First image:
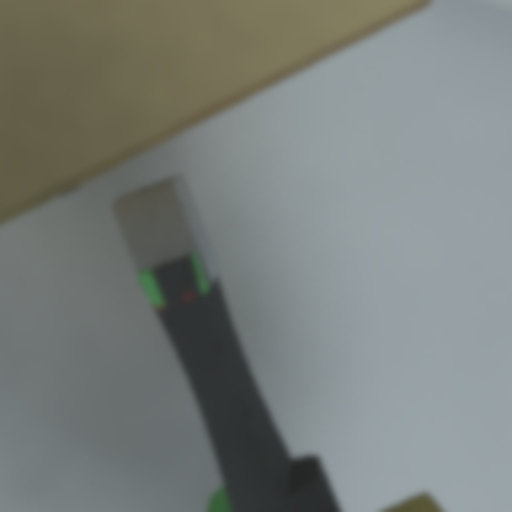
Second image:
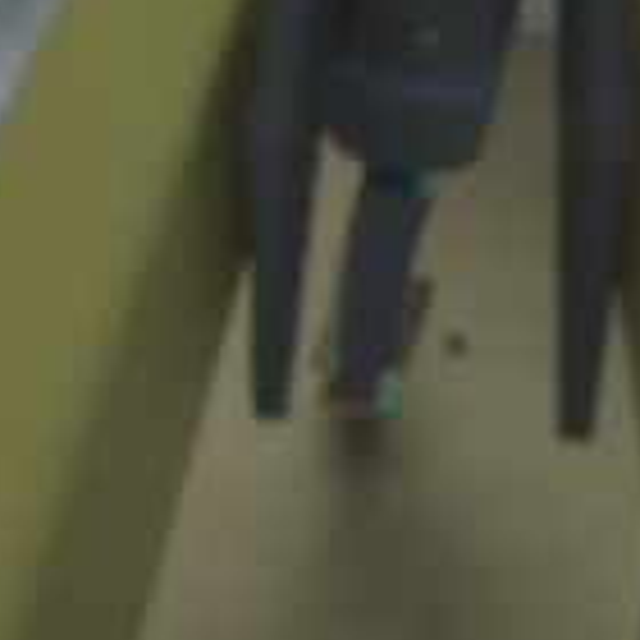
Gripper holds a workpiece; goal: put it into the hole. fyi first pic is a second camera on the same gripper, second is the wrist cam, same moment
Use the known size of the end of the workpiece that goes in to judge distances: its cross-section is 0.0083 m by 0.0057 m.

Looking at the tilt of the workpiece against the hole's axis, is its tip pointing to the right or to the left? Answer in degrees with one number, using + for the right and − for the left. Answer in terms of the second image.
-6
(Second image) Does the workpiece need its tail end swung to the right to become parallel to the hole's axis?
no
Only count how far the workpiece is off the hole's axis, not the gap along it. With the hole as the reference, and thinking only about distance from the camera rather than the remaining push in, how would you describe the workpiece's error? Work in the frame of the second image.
Closer to the camera than the target
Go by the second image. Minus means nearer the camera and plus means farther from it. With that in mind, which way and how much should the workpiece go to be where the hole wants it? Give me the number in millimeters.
+6 mm
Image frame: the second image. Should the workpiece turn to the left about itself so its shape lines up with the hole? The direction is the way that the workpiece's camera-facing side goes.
yes
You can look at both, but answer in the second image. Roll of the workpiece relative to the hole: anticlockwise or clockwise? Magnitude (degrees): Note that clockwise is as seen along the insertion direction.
anticlockwise, 13°
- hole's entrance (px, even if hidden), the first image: (134, 155)
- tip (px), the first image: (147, 187)
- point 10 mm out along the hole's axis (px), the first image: (186, 253)
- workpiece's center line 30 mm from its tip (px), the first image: (269, 498)
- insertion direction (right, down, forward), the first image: [-0.45, -0.88, -0.17]
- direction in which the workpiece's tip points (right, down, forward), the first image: [-0.34, -0.92, -0.16]
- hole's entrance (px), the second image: (373, 323)
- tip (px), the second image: (359, 364)
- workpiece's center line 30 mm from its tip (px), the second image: (410, 85)
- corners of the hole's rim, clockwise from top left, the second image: (351, 264), (431, 285), (397, 386), (313, 363)
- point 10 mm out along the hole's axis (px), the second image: (374, 237)
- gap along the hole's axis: 3 mm
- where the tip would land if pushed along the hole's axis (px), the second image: (359, 388)
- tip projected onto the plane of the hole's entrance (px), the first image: (131, 157)
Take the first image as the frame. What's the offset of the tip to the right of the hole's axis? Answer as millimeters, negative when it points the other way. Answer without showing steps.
0
